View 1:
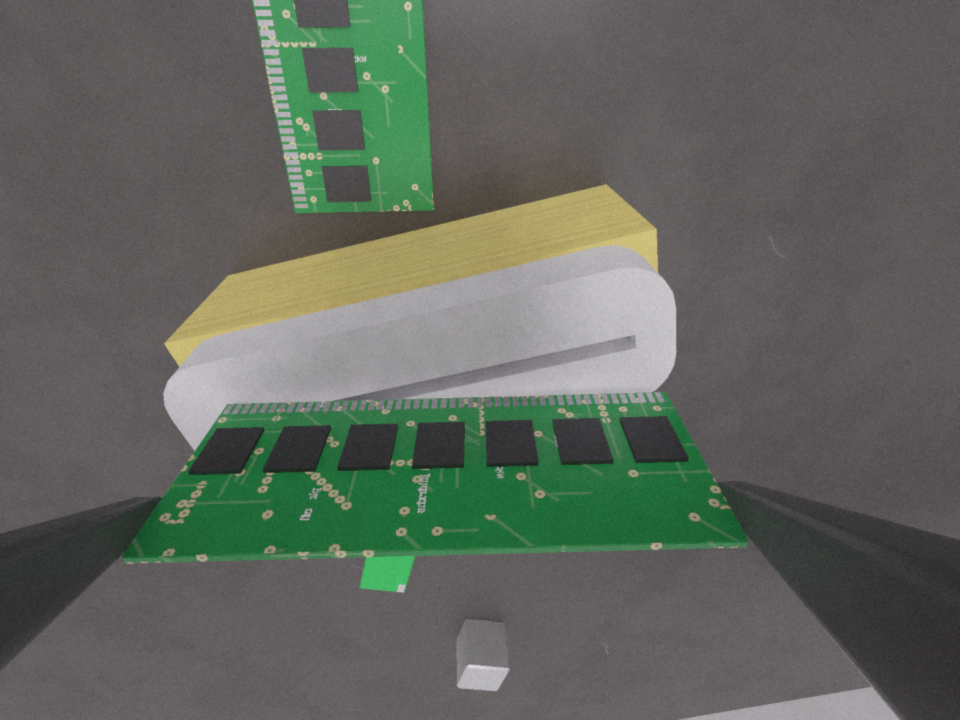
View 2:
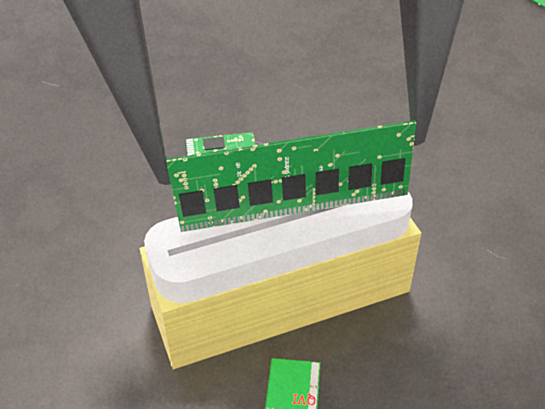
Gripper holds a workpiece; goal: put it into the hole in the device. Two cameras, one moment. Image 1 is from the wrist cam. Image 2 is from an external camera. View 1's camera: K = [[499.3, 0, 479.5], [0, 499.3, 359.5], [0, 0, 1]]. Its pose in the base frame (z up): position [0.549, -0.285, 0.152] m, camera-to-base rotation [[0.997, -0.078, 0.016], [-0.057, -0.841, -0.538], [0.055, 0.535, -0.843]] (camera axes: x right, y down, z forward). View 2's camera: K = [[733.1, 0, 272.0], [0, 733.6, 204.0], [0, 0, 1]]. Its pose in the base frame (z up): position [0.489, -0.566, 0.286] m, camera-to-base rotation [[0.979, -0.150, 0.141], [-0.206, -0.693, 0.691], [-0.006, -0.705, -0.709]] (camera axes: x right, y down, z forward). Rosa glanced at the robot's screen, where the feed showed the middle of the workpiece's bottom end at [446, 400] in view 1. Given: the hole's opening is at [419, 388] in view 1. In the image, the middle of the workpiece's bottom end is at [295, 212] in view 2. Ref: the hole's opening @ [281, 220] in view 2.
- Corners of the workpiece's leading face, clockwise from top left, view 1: [239, 403], [653, 391], [652, 397], [241, 408]
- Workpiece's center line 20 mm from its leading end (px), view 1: [441, 462]
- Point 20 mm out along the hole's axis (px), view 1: [415, 446]
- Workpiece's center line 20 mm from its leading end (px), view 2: [294, 178]
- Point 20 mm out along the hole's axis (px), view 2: [281, 187]
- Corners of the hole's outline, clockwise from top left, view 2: [168, 249], [382, 188], [386, 193], [170, 255]
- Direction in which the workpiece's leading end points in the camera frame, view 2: [0.05, 0.70, 0.71]
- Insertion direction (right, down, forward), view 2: [0.01, 0.71, 0.71]
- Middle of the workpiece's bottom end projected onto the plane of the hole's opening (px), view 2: [295, 219]
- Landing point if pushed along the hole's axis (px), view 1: [446, 388]
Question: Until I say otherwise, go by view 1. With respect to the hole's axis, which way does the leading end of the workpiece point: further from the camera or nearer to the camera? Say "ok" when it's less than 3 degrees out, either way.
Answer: ok
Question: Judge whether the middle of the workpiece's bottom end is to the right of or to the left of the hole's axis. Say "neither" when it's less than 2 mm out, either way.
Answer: Right
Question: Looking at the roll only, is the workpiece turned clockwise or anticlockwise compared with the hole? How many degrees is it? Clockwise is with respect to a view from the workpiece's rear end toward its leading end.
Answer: 11 degrees clockwise
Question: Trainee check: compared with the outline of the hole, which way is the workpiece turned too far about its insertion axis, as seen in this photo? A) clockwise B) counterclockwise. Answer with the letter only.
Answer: A
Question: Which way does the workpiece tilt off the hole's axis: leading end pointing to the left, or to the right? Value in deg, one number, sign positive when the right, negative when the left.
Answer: 3
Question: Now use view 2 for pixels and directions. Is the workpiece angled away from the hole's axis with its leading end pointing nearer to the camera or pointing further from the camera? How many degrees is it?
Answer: 0 degrees
